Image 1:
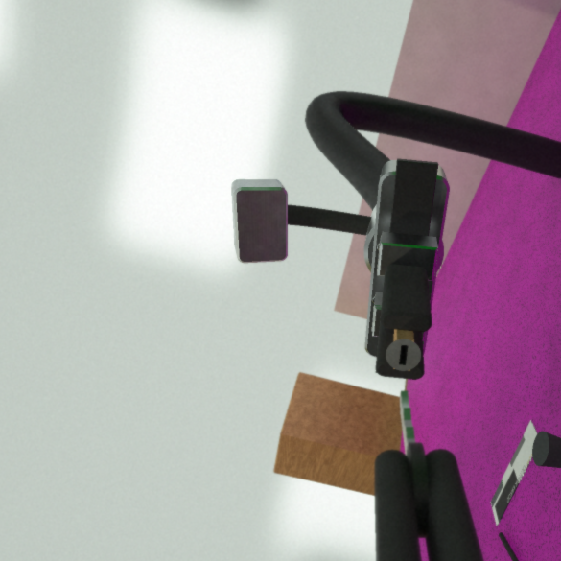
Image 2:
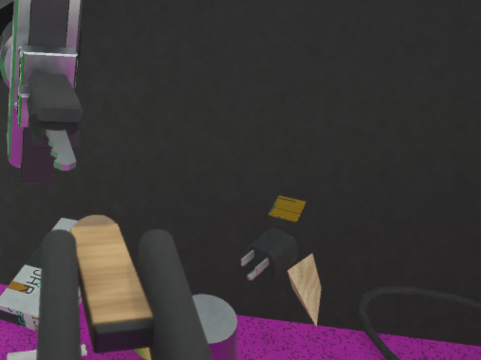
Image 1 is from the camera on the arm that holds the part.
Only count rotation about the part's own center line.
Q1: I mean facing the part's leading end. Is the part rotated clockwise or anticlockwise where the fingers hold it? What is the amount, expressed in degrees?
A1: 0°
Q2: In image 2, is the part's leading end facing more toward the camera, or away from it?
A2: toward
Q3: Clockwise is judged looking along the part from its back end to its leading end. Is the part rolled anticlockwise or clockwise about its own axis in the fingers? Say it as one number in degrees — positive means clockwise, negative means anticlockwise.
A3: 0
